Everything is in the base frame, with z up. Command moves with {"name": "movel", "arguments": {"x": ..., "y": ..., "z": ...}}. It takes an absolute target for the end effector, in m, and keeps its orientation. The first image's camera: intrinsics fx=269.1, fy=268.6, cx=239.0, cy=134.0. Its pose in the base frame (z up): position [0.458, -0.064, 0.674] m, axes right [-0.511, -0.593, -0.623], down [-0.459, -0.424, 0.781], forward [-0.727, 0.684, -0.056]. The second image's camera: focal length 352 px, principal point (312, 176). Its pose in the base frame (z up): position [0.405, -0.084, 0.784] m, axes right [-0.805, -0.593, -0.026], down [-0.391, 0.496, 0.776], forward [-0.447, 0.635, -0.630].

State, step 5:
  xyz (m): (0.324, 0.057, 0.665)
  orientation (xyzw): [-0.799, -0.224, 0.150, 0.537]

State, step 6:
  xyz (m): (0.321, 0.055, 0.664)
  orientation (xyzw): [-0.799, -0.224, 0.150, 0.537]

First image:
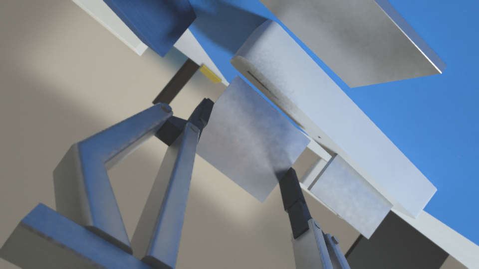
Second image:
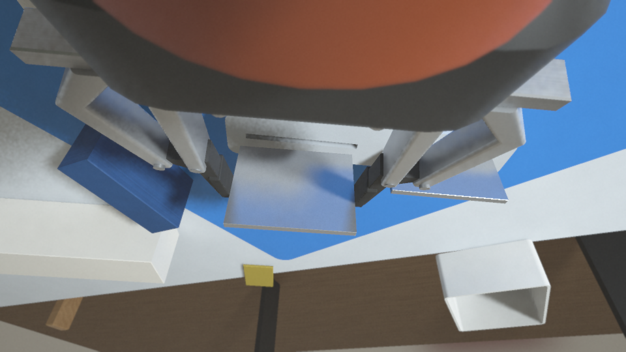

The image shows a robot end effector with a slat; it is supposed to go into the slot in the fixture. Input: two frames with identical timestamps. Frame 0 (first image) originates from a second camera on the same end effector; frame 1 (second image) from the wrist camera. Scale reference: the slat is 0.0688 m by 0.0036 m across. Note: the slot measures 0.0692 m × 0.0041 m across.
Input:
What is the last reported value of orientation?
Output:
[-0.799, -0.224, 0.150, 0.537]
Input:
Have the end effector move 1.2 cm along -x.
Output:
{"name": "movel", "arguments": {"x": 0.309, "y": 0.055, "z": 0.664}}
